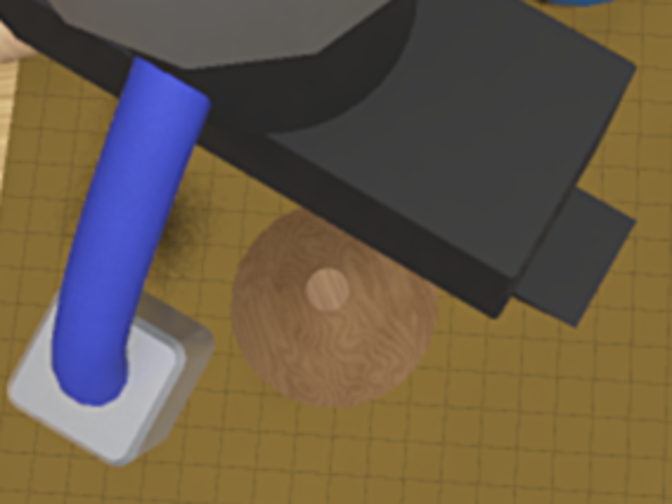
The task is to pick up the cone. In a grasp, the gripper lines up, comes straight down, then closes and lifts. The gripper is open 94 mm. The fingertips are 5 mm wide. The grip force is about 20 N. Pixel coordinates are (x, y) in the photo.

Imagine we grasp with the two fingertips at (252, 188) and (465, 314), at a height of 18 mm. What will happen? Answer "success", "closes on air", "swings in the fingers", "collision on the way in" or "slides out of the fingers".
slides out of the fingers
